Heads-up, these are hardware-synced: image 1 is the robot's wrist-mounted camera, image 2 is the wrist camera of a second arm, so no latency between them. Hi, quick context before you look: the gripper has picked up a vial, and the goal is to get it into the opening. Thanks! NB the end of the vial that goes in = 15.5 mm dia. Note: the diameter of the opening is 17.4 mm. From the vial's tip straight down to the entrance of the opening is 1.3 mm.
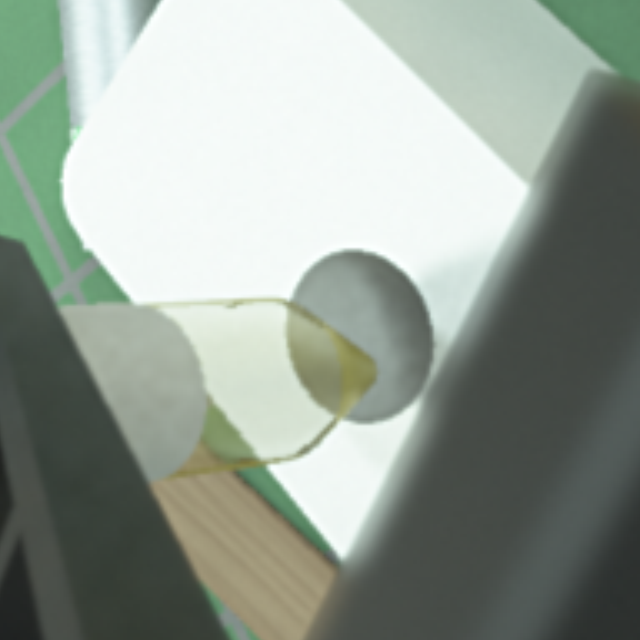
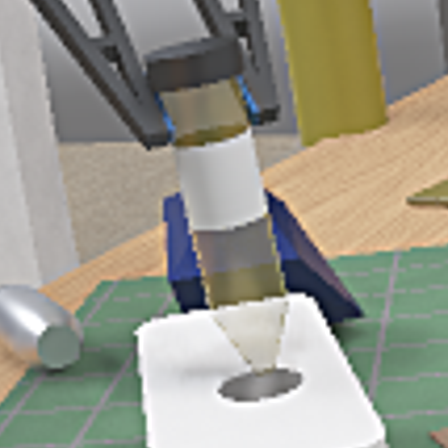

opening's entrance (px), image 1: (357, 336)
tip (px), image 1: (360, 371)
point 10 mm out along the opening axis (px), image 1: (292, 347)
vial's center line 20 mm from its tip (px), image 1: (230, 383)
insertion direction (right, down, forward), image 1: [0.78, -0.08, 0.62]
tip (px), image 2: (265, 372)
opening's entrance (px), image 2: (260, 384)
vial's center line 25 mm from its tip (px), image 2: (237, 255)
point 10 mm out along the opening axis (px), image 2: (252, 337)
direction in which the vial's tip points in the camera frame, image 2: [0.18, 0.96, 0.20]
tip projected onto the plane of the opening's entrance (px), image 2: (266, 378)
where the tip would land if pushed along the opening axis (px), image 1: (368, 369)

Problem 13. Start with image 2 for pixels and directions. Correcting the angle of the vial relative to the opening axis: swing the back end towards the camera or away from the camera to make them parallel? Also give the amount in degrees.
1° away

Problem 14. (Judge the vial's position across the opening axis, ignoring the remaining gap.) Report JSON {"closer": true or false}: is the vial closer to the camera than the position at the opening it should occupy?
{"closer": false}

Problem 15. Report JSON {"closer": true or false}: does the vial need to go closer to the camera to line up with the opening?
{"closer": true}

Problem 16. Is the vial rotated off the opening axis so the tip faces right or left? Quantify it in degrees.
3° right

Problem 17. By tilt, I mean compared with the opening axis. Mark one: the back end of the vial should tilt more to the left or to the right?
right

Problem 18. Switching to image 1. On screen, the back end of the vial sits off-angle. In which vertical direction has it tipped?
Up

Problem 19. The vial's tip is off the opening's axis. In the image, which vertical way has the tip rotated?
Down
